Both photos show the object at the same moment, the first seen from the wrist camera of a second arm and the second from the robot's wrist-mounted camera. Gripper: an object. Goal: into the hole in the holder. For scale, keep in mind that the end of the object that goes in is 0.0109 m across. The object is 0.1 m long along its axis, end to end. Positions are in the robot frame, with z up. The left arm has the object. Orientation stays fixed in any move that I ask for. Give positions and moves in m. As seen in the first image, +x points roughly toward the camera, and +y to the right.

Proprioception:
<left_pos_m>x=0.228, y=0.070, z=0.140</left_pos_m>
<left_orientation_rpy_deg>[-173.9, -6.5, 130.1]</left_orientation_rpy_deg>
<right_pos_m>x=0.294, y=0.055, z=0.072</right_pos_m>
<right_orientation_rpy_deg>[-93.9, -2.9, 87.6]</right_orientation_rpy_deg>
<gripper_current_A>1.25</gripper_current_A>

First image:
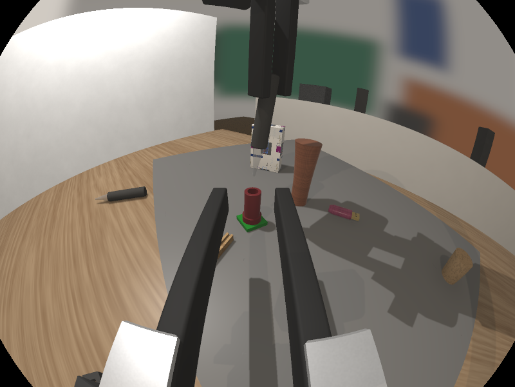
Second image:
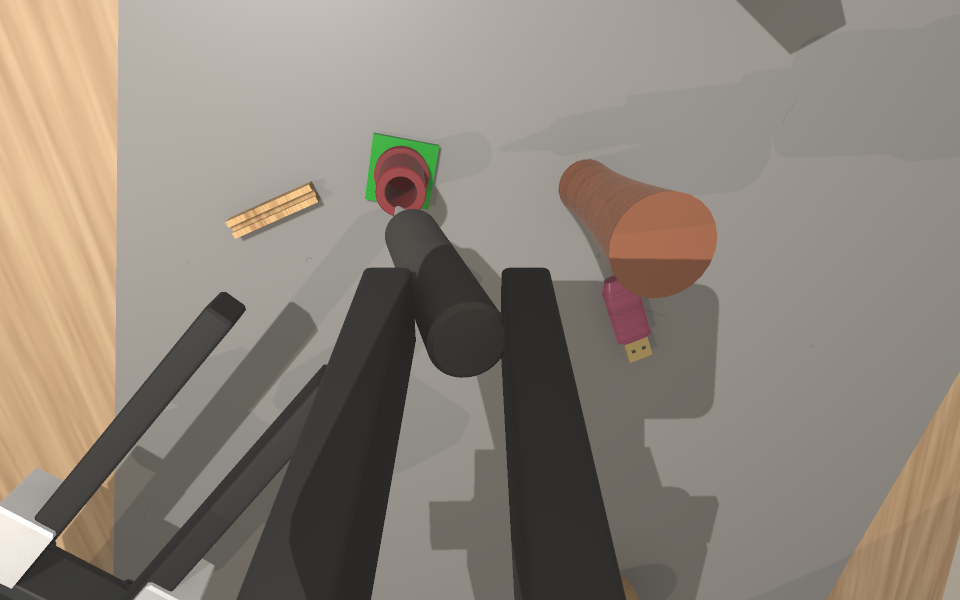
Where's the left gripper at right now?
x=0.228, y=0.070, z=0.140
